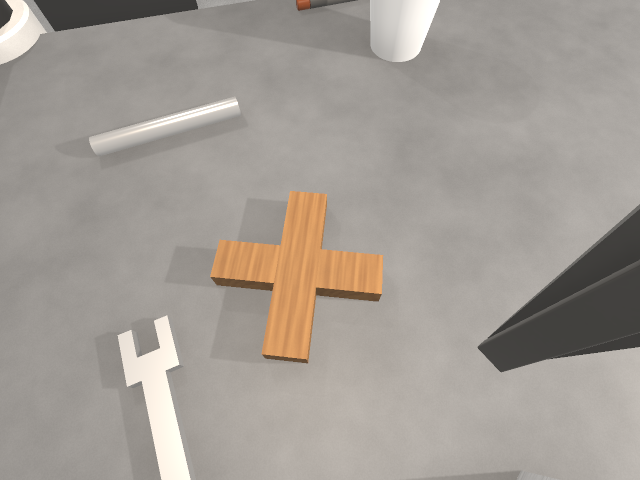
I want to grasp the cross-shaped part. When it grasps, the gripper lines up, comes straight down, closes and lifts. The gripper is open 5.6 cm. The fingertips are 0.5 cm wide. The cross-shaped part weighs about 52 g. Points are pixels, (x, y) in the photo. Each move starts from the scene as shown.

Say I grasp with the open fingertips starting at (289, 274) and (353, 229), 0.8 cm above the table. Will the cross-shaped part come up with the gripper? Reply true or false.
false

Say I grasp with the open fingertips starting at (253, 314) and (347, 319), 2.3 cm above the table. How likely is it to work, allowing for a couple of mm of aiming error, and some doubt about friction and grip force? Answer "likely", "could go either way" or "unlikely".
unlikely

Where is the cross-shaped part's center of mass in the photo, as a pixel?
(298, 270)

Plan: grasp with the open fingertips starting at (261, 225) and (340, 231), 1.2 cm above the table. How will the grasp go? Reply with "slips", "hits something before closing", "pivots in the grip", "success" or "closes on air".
success

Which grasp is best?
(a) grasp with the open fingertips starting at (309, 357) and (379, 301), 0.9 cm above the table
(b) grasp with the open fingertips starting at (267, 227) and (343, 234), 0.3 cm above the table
(b)

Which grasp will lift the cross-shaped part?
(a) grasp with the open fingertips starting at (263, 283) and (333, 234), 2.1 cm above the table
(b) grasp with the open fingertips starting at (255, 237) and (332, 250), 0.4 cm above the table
(b)
